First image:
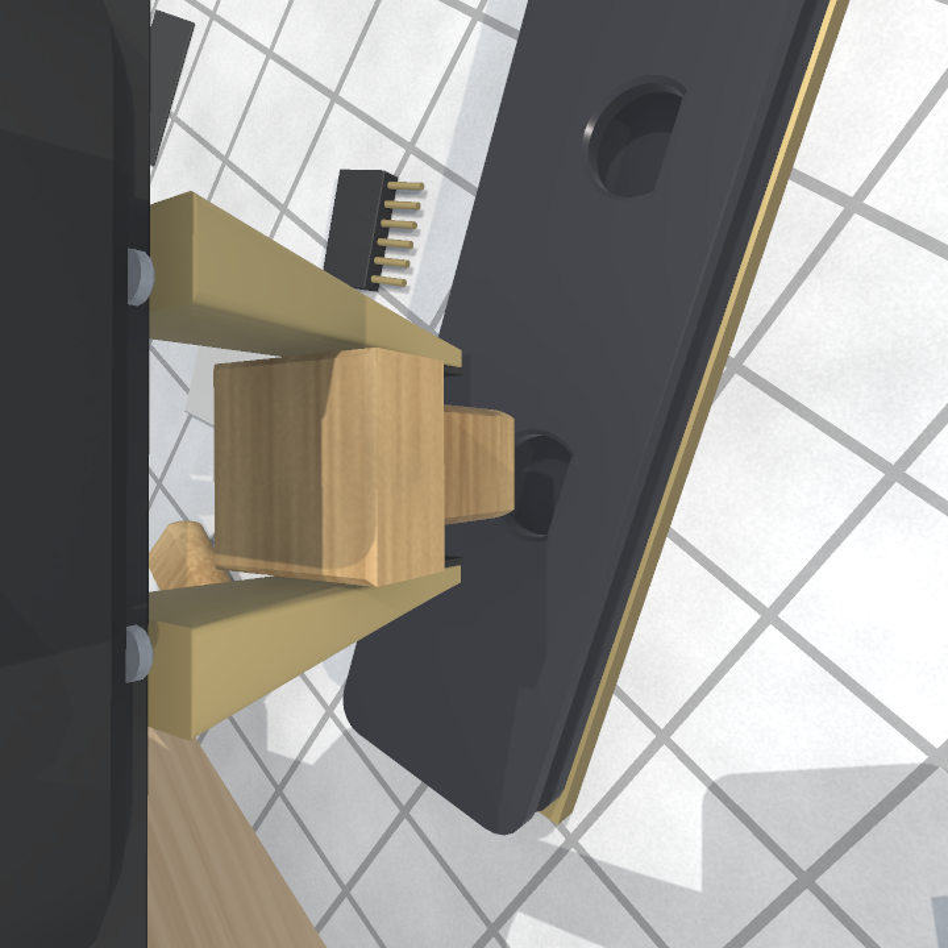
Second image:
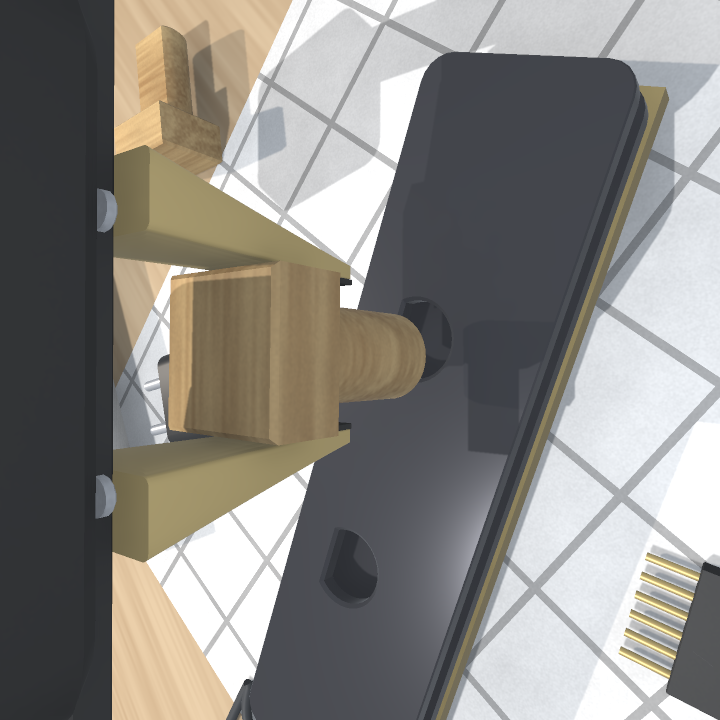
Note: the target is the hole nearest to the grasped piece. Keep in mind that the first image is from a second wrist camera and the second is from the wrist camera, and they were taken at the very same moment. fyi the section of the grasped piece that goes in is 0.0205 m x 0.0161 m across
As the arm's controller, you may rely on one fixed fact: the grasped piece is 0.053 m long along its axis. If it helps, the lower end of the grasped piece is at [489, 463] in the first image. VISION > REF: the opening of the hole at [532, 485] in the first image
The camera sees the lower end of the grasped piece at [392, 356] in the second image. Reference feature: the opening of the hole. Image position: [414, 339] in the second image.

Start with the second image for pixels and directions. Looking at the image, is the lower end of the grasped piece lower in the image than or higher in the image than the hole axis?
lower
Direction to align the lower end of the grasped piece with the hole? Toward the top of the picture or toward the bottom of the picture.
up
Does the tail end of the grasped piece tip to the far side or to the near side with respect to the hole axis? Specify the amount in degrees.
3° to the far side
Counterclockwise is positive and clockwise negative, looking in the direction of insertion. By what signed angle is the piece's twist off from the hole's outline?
+19°
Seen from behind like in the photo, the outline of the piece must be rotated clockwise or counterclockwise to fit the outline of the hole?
clockwise
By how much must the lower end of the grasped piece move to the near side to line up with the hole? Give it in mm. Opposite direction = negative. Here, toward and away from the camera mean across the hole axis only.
-1.5
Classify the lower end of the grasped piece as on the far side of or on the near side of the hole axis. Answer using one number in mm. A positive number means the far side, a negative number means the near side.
-1.5
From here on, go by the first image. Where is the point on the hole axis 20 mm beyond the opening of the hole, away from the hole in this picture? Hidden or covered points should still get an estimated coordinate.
[476, 487]
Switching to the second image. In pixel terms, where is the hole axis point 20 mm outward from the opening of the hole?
[372, 337]
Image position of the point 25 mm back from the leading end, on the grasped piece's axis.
[324, 354]
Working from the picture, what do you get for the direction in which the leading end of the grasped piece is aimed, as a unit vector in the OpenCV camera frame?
[0.61, 0.02, 0.79]
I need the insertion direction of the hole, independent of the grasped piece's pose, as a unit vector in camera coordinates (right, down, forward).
[0.57, 0.00, 0.82]
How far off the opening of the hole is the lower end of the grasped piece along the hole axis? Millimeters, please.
13.6 mm
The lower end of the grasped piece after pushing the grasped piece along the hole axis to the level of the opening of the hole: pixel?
[418, 356]
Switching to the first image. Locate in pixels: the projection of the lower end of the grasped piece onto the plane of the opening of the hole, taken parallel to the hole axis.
[526, 464]
